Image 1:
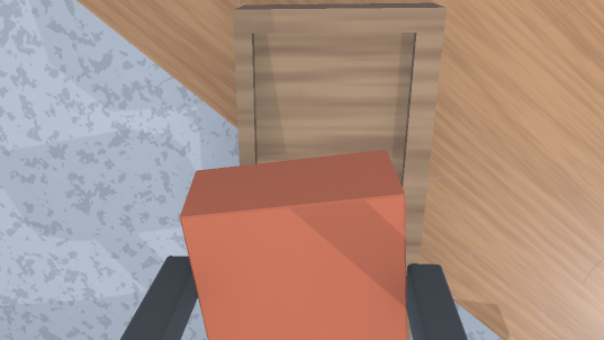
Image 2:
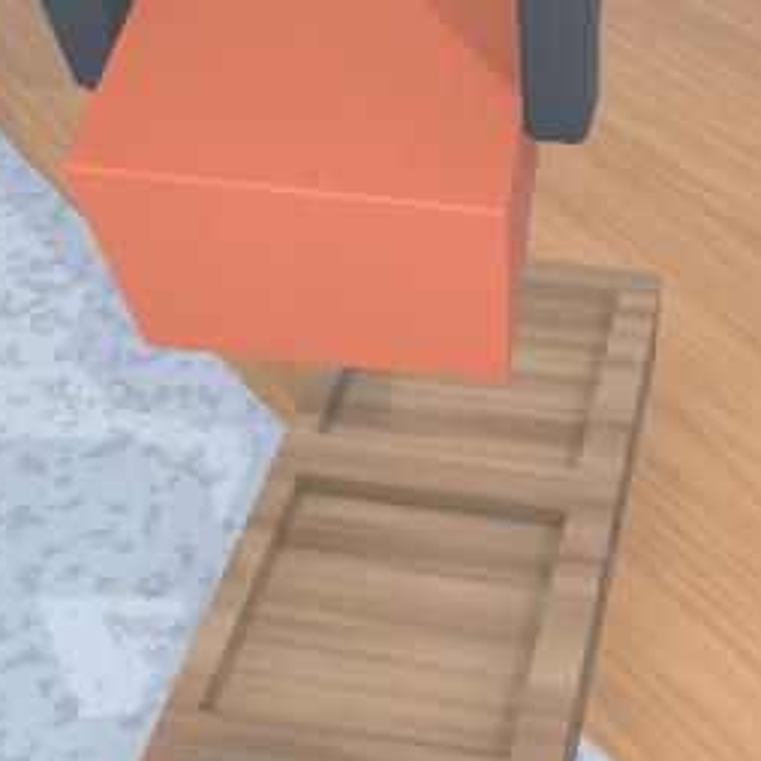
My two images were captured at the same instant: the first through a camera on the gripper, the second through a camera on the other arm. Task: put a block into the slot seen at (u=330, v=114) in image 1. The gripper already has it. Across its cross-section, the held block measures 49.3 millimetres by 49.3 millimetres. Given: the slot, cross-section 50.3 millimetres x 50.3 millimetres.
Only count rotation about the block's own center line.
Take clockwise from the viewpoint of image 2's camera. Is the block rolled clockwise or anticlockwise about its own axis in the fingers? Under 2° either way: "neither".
Anticlockwise
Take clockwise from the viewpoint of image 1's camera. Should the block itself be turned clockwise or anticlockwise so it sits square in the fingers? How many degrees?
6° clockwise
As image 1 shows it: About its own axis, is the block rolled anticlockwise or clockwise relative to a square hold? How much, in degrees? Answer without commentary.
6° anticlockwise
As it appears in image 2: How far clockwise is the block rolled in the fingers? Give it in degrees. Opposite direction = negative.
-6
